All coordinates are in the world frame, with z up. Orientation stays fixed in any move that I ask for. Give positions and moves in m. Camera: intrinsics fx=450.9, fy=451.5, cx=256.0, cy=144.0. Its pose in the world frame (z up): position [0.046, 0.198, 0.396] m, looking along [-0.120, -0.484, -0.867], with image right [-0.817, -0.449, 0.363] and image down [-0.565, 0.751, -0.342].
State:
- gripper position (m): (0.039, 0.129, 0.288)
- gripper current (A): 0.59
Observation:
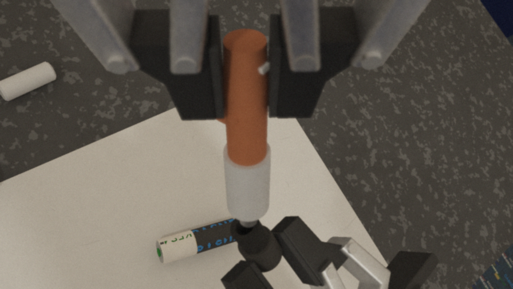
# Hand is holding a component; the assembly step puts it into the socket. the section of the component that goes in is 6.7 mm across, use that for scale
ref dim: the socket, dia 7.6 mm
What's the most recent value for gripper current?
0.59 A
